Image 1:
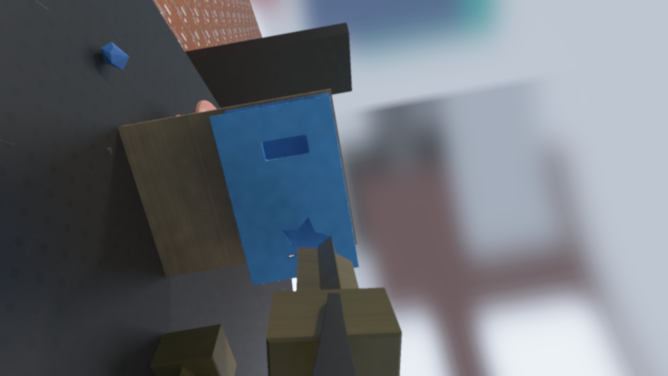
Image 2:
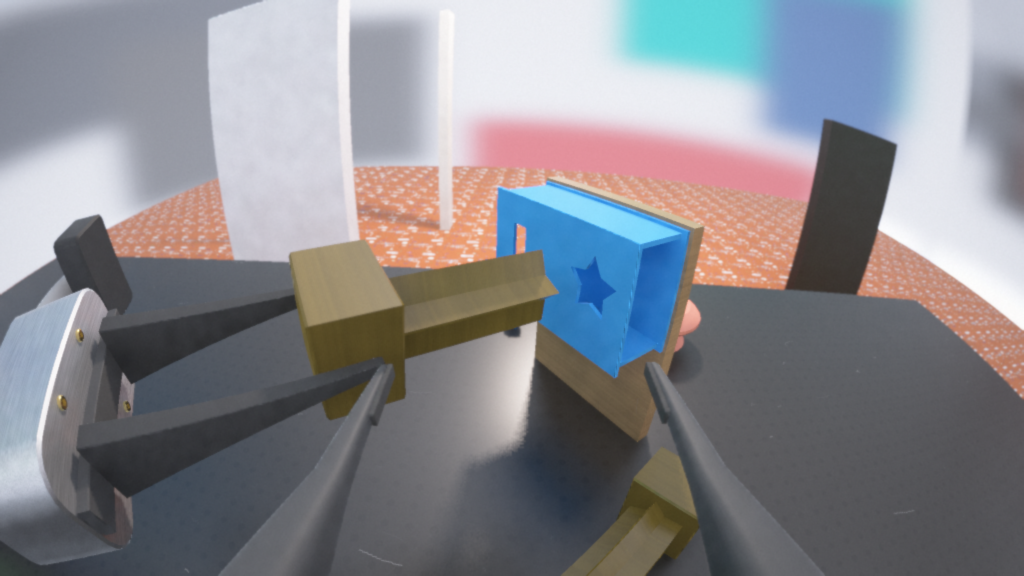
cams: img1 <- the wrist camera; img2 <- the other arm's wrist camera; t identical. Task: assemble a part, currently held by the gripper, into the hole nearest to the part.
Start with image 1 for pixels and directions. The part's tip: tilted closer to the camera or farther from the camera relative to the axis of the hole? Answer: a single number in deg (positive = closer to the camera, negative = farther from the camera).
-1

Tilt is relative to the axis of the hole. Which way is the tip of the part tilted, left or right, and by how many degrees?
Left, 2 degrees

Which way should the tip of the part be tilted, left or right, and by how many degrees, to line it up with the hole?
Right, 2 degrees

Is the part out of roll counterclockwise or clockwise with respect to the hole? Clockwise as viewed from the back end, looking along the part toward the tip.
clockwise

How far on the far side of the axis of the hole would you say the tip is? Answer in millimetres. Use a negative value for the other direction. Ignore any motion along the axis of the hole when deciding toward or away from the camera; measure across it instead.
-3.3

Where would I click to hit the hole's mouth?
(305, 241)

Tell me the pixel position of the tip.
(322, 261)

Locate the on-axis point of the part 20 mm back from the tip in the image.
(323, 277)

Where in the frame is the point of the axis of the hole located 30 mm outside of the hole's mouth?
(303, 260)

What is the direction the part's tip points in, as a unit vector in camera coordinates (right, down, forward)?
[-0.07, -0.25, 0.96]

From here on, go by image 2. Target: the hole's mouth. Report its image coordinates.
(591, 287)

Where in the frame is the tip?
(536, 282)

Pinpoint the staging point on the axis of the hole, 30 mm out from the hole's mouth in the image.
(547, 301)

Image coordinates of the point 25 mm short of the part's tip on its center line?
(490, 293)

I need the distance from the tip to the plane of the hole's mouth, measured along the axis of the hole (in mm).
37.3

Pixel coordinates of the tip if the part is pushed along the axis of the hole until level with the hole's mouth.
(593, 266)

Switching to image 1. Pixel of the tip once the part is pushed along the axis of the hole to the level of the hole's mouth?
(322, 237)

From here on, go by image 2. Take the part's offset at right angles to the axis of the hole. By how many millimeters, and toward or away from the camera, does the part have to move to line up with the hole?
6.3 mm away from the camera.

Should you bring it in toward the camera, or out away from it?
Out away from it
